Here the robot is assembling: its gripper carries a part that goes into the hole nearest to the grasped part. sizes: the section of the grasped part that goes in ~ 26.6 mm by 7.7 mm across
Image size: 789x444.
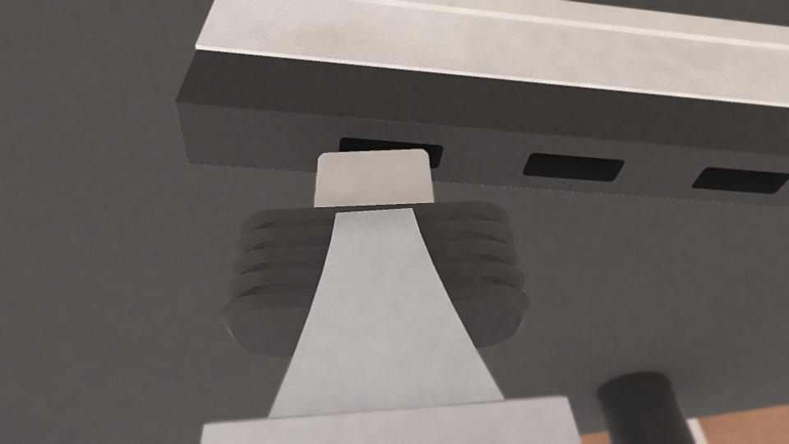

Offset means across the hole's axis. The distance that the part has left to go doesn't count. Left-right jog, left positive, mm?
-4 mm
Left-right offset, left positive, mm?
4 mm
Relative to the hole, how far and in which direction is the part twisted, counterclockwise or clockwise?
It's twisted 9° counterclockwise.
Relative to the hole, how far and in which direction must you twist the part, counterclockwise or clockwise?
Twist it 9° clockwise.
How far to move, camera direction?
4 mm away from the camera.
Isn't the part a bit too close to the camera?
Yes
